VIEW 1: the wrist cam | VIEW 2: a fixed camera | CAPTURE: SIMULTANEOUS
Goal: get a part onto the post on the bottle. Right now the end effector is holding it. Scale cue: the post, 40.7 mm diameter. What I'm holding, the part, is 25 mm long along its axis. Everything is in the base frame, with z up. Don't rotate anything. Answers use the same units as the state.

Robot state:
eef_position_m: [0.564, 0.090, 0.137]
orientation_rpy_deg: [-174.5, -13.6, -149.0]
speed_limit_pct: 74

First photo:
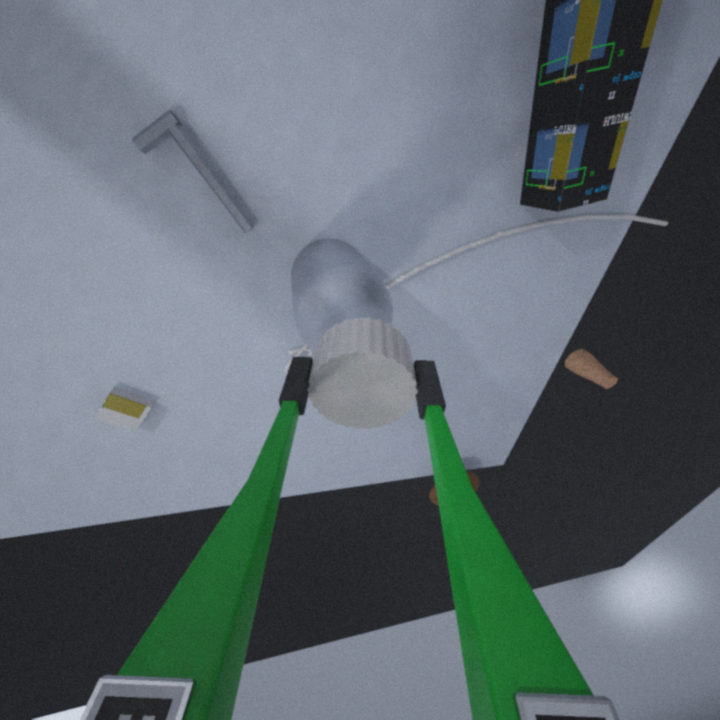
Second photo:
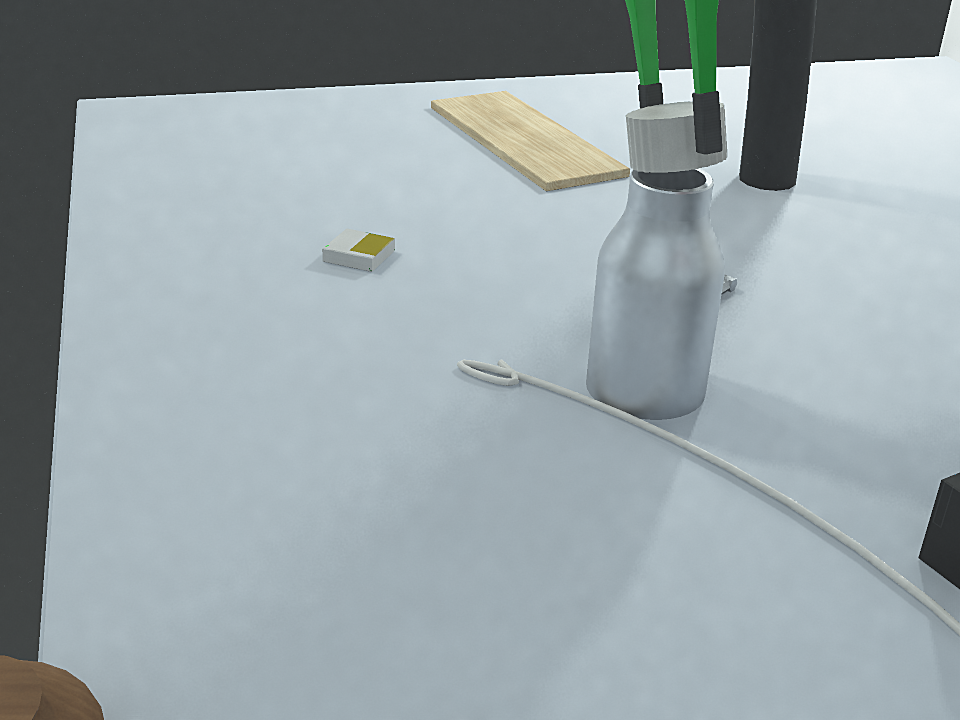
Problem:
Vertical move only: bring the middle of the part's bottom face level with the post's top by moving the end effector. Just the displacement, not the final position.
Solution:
[0.000, 0.000, -0.008]

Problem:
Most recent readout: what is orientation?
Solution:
[-174.5, -13.6, -149.0]
